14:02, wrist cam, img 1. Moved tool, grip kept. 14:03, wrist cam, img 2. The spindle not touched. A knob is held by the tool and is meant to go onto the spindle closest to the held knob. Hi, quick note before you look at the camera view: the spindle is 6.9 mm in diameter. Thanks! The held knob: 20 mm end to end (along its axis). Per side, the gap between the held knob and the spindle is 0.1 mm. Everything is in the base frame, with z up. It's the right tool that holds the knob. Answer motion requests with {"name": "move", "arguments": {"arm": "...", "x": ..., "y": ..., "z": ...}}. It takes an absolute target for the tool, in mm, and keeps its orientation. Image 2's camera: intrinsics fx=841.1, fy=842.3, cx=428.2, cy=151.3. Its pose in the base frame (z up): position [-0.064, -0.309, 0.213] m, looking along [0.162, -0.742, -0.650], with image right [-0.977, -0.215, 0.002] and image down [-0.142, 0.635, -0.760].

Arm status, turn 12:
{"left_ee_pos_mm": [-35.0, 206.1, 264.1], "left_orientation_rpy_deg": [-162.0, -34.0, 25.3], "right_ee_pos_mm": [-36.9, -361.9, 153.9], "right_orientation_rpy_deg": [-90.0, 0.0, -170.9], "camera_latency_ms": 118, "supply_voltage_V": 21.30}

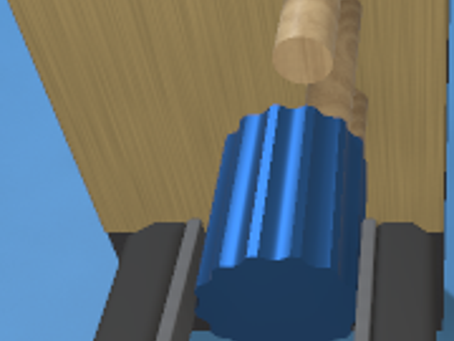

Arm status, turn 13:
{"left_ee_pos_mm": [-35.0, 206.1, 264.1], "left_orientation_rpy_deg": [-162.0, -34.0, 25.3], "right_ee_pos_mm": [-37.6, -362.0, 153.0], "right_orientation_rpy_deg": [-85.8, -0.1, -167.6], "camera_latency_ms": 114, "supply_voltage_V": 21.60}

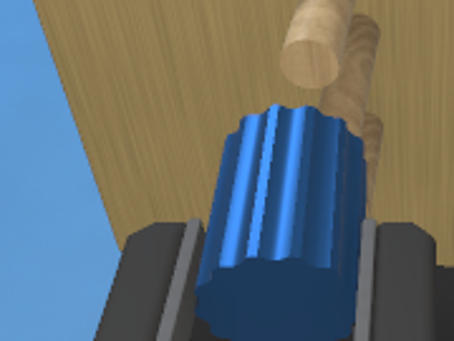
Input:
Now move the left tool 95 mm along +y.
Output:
{"name": "move", "arguments": {"arm": "left", "x": -35.0, "y": 301.1, "z": 264.1}}
